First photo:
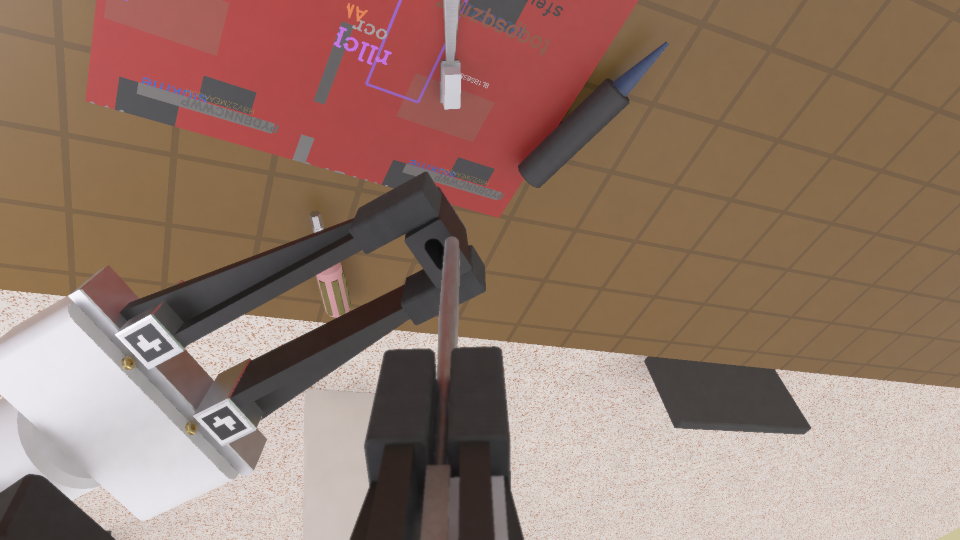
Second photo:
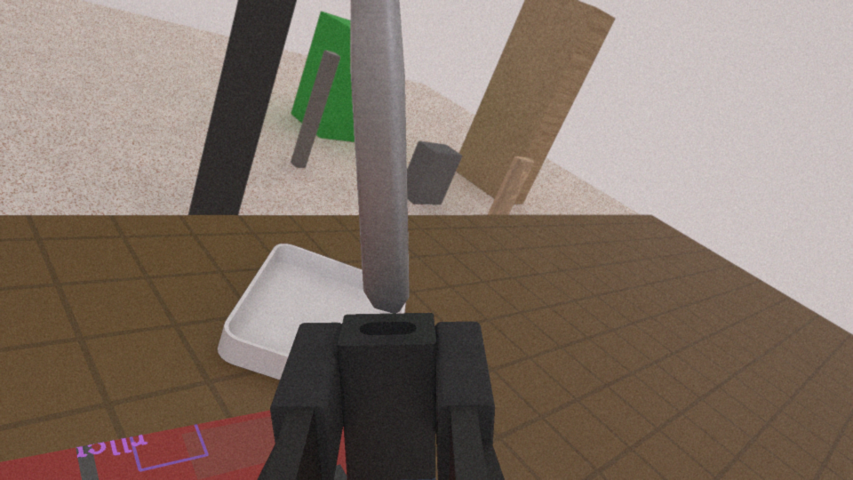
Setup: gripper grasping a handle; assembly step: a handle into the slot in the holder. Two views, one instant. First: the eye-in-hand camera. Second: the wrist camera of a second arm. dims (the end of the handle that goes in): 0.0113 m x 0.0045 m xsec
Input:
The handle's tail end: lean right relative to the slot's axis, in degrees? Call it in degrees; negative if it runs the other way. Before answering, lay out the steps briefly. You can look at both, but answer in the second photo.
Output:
Leading end at (386, 308)
50 mm back along its center line: (377, 83)
If it were straight, that would be at (379, 81)
The difference has a component of 1.4 px left
At about 5.14 px/mm, that's 1.4 / 5.14 = 0.3 mm
Its tail end leans asin(0.3 / 50) = 0° that way
=> 0
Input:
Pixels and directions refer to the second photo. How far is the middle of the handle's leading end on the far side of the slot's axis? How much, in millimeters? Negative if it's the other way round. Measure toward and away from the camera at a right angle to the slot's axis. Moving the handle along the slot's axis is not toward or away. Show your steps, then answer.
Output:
The second photo: leading end at (386, 308), slot at (388, 328)
The first photo: leading end at (452, 247), slot at (438, 254)
Let g be the gap along the axis, d the offset away from the second photo's camera, and s the offset to the right in the second photo
s ≈ -0.2 mm
In the second photo it looks 4.6 mm out along the axis: 0.87 g + 0.49 d = 4.6
In the first photo it looks 4.6 mm across the axis (right is positive): 0.84 d + 0.54 s = 4.6
Solving: g = 2.1 mm, d = 5.6 mm
=> 5.6
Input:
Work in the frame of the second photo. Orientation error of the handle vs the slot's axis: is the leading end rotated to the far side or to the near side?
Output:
far side
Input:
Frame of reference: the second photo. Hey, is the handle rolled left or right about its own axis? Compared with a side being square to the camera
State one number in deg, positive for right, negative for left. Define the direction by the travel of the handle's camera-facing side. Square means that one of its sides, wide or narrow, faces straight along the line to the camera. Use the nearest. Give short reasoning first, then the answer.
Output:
Across its leading end, its midline runs from (374, 304) to (399, 311)
Square to the camera, that would run from (372, 308) to (401, 307)
So it's rolled about 32° left
=> -32
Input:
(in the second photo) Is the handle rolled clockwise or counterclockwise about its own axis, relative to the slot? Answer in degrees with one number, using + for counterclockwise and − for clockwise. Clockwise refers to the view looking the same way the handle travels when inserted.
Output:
-29
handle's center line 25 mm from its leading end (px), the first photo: (450, 282)
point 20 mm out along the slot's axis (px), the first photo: (439, 280)
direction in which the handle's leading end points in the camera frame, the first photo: [-0.02, -0.43, 0.90]
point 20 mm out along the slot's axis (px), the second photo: (385, 243)
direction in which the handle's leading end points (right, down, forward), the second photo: [0.00, 0.91, 0.41]
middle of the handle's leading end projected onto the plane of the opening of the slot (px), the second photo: (386, 316)
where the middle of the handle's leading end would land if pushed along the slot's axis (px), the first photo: (452, 245)
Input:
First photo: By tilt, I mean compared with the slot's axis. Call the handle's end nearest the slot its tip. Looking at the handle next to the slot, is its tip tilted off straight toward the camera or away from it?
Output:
Its tip is tilted off toward the camera.
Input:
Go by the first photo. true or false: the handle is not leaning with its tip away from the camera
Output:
true
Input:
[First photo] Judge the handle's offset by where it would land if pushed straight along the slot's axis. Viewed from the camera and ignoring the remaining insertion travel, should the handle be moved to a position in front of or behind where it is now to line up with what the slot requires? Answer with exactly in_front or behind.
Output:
behind
